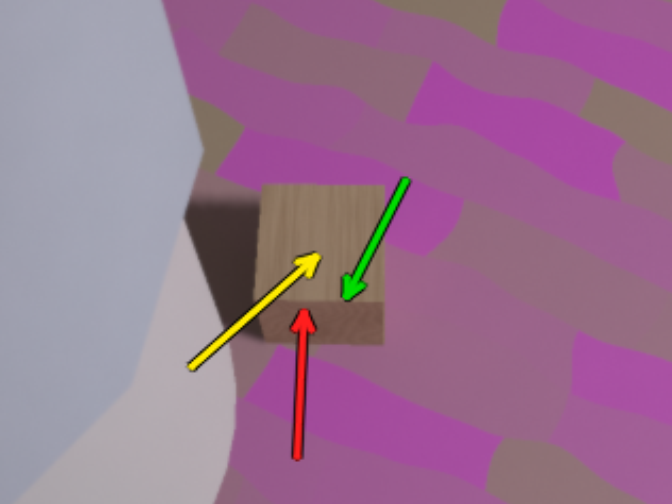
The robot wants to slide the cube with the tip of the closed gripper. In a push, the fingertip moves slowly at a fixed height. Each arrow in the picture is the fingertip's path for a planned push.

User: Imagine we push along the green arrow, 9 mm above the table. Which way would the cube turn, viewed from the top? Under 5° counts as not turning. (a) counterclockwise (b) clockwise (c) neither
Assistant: b
